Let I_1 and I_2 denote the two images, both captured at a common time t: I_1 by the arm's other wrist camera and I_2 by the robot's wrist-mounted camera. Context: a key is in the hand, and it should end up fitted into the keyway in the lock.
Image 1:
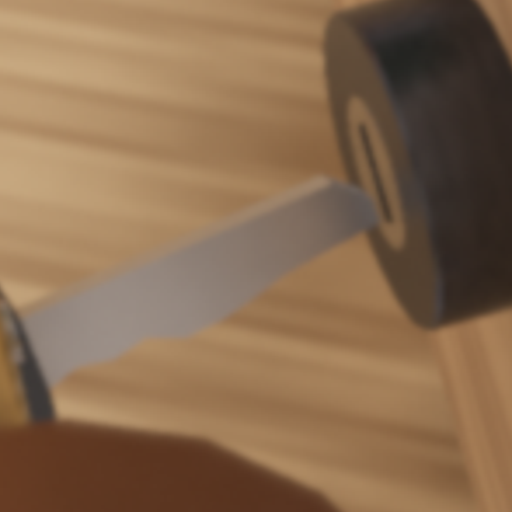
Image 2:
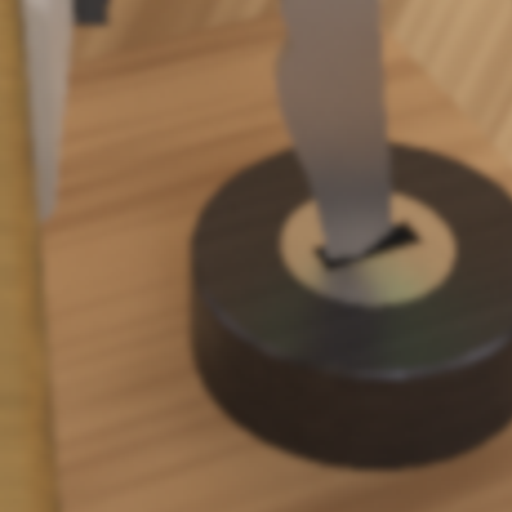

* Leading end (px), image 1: [371, 206]
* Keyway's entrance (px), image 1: [375, 172]
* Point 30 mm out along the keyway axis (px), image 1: [58, 264]
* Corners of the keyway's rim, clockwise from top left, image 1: [358, 124], [364, 122], [394, 222], [386, 221]
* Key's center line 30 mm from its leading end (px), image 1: [68, 337]
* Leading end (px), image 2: [342, 245]
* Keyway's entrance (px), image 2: [367, 245]
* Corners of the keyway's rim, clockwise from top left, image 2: [310, 248], [407, 220], [425, 242], [326, 272]
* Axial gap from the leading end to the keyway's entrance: 1.4 mm
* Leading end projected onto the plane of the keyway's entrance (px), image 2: [341, 258]
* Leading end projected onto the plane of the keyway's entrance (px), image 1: [385, 201]

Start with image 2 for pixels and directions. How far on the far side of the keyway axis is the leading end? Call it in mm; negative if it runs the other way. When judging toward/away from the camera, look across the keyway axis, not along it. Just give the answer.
-1.9

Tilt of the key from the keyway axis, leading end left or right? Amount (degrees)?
Right, 4°

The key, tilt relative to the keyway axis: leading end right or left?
Right

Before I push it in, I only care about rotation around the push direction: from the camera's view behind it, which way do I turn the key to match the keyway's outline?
Counterclockwise

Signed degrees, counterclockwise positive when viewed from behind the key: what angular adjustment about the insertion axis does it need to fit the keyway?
+23

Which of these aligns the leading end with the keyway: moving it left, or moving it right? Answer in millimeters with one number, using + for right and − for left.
+2.2

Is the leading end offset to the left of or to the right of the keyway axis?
Left

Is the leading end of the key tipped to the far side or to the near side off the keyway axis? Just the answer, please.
Far side
